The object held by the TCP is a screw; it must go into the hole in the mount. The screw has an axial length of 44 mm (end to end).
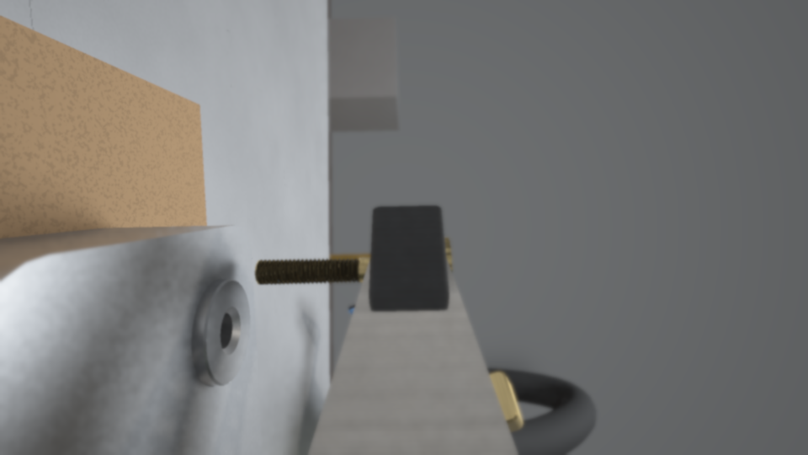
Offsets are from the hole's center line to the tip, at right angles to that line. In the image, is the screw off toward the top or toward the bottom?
Top

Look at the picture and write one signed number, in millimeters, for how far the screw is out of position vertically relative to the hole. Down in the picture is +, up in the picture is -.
-12.5 mm

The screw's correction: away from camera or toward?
Toward the camera.

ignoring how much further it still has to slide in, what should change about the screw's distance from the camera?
make it closer
